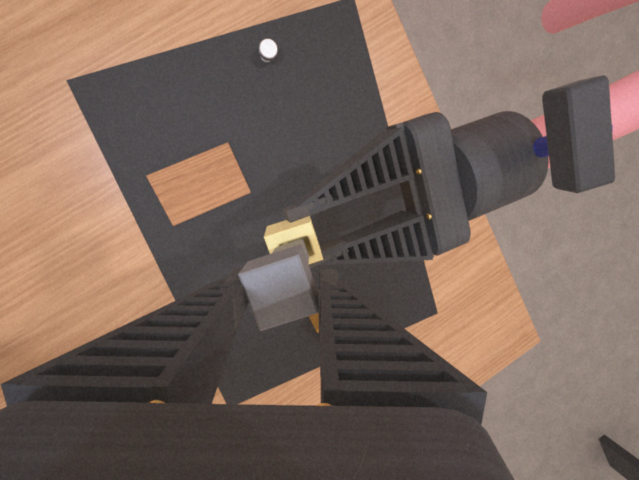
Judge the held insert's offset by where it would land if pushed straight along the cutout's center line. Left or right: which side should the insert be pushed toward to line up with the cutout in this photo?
right
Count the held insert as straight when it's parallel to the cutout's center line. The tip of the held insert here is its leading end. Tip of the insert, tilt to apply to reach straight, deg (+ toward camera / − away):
4°
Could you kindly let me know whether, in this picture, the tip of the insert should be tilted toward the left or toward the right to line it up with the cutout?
The tip should be tilted toward the left.
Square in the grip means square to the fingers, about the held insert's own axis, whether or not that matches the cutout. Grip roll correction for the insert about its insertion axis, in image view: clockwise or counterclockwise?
clockwise
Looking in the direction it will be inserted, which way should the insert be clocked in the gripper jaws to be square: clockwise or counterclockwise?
Clockwise
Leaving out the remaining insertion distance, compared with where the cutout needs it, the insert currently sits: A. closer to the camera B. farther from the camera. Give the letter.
B
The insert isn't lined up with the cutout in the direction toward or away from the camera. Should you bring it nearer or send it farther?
Nearer
